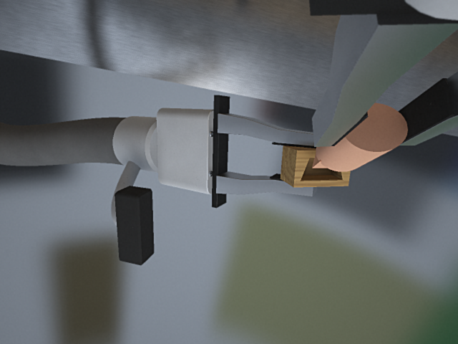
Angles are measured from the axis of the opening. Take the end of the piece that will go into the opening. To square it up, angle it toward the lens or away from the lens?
Toward the lens
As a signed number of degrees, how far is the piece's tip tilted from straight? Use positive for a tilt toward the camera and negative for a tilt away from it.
-21.2°
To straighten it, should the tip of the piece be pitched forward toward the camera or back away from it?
The tip should be pitched forward toward the camera.
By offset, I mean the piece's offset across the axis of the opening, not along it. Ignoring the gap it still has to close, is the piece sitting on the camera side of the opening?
Yes
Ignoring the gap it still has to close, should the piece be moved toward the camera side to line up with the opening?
No
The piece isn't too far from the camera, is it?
No, it isn't.
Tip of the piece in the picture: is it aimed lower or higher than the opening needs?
lower
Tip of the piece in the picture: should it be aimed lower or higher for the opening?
higher
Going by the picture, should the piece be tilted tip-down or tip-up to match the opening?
tip-up
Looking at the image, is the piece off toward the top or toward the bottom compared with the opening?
It's off toward the top of the image.
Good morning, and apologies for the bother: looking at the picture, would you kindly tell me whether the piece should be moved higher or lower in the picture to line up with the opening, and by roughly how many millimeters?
Lower, by 7.9 mm
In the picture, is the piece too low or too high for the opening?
It's too high in the picture.
